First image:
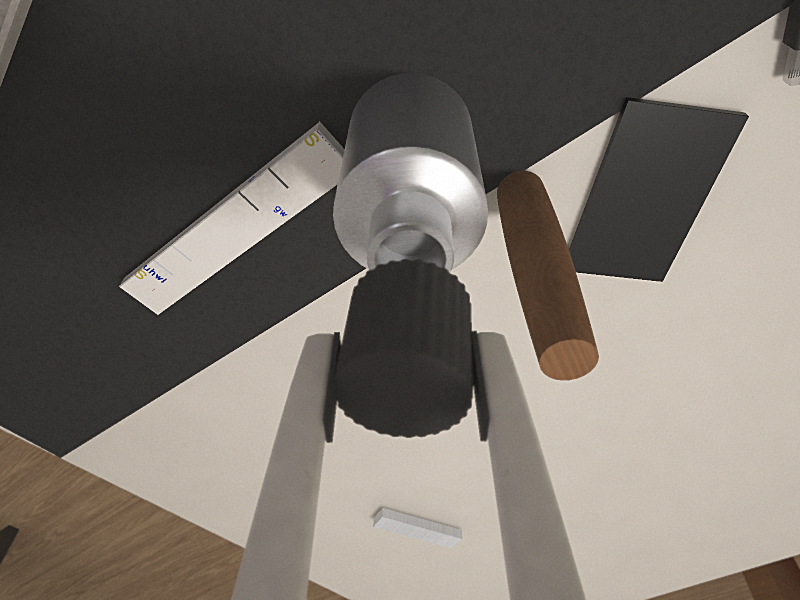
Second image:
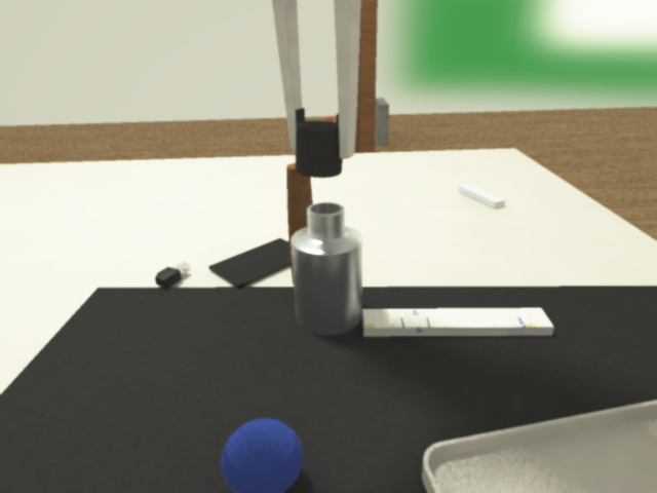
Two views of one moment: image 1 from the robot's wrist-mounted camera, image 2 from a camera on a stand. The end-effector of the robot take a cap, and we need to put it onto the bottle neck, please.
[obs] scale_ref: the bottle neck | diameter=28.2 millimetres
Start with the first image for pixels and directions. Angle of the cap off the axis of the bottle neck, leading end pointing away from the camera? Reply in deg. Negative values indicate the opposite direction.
-3
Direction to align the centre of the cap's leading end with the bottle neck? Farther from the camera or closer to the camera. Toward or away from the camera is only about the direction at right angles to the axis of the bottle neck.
Farther
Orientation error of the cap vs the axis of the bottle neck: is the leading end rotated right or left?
Right
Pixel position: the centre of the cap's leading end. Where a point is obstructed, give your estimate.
(410, 306)
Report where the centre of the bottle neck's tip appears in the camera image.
(410, 260)
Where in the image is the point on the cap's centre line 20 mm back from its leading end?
(405, 360)
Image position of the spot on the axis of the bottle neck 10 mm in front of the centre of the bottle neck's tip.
(410, 279)
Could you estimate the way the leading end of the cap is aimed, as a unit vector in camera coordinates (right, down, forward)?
[0.08, -0.67, 0.74]
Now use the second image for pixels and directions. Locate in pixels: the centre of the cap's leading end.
(318, 170)
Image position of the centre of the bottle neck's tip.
(325, 208)
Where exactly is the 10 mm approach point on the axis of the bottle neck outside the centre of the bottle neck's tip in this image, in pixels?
(325, 195)
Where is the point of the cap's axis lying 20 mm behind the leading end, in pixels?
(319, 142)
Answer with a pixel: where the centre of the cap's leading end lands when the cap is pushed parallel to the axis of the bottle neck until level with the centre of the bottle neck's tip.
(319, 211)
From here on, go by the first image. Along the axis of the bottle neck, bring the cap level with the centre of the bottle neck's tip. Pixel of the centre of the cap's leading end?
(410, 243)
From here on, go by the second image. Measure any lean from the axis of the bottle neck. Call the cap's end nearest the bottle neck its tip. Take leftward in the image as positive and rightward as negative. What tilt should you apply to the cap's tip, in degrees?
-4°
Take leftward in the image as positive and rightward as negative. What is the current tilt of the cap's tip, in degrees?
4°
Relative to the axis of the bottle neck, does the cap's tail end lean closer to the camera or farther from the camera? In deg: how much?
0°
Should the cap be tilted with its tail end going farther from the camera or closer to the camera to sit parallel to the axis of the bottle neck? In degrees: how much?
0°
